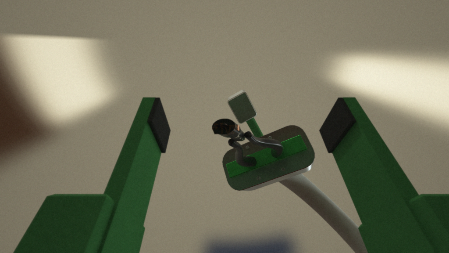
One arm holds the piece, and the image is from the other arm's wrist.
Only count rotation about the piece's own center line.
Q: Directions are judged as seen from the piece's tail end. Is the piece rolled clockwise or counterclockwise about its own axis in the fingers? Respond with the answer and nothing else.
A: counterclockwise
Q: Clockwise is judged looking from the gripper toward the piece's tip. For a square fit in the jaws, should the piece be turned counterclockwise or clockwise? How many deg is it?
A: 20° clockwise
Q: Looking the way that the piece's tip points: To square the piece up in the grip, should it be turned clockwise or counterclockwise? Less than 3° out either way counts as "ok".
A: clockwise
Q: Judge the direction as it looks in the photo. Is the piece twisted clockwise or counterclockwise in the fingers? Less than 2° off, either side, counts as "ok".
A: clockwise
